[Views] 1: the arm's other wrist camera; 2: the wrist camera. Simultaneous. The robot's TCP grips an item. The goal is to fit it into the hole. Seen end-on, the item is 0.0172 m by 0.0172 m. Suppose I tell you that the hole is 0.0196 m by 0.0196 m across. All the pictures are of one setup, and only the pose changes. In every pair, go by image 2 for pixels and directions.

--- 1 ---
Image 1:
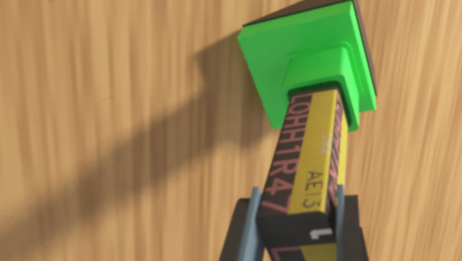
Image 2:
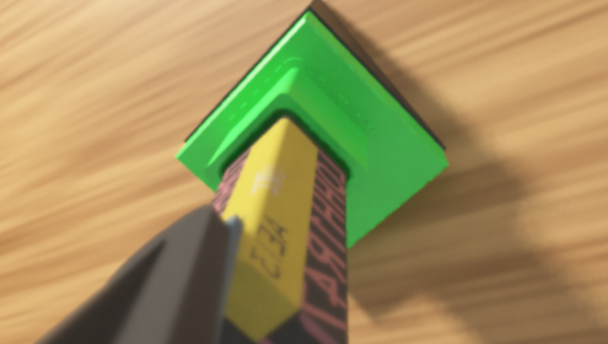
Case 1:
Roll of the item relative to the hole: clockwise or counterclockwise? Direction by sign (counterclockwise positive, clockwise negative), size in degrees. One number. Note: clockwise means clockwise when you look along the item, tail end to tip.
-2

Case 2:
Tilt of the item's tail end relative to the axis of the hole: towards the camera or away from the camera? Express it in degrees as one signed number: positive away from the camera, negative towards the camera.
0

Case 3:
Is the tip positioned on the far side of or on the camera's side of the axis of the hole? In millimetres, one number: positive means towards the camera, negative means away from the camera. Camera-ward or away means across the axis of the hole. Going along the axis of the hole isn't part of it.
0.3

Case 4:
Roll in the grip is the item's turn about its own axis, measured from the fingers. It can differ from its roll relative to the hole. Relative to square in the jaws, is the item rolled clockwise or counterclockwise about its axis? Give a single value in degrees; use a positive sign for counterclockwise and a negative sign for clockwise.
9

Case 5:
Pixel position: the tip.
(285, 174)

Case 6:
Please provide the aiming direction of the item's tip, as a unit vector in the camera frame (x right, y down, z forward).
[0.09, -0.42, 0.90]

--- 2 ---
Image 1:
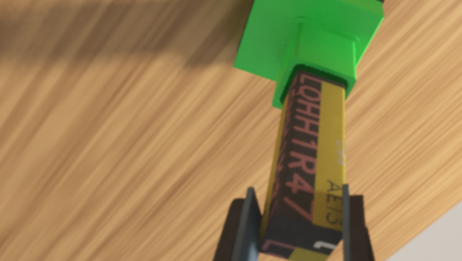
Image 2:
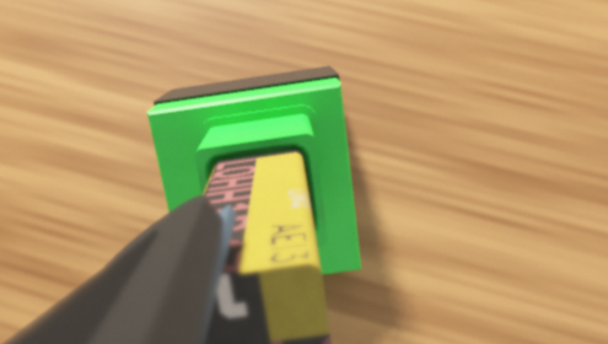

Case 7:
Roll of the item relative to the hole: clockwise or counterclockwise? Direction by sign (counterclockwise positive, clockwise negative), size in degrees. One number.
0

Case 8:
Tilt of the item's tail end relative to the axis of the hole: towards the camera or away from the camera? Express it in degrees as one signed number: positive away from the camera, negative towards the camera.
0

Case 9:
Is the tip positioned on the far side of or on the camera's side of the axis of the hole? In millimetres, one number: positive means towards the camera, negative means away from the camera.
0.4

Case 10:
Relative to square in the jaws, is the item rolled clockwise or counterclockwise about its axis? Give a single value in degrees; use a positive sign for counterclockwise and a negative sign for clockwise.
-27

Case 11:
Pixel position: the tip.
(264, 198)

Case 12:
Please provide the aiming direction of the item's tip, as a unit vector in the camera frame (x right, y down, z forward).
[-0.01, -0.32, 0.95]
